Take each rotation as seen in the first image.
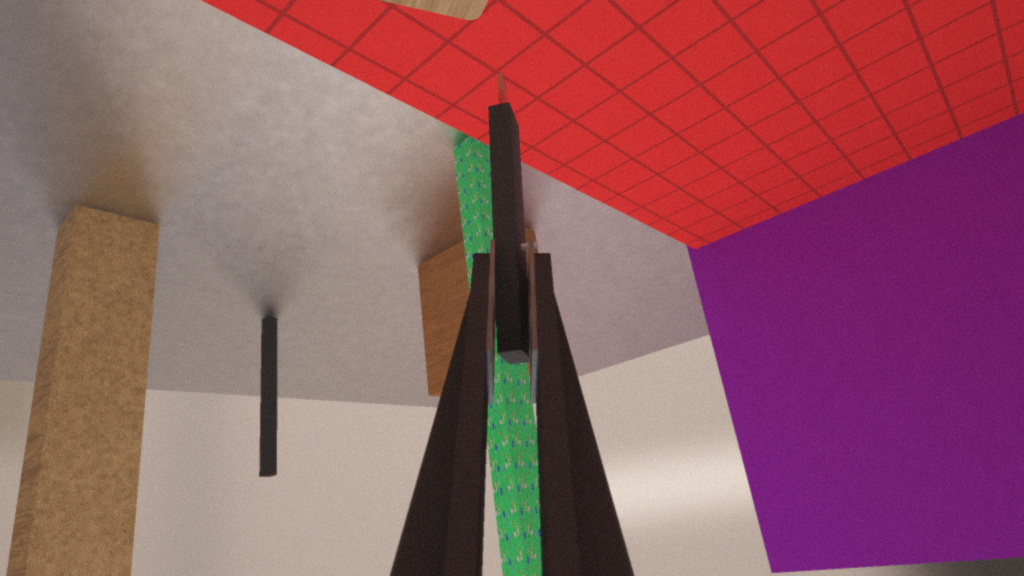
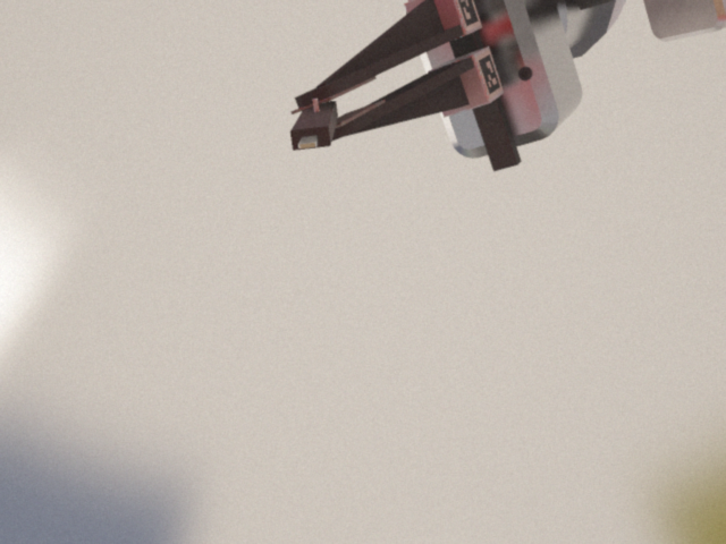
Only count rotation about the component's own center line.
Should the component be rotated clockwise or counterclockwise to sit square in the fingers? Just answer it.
Clockwise
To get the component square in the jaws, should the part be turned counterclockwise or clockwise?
Clockwise
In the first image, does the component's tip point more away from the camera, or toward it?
Away
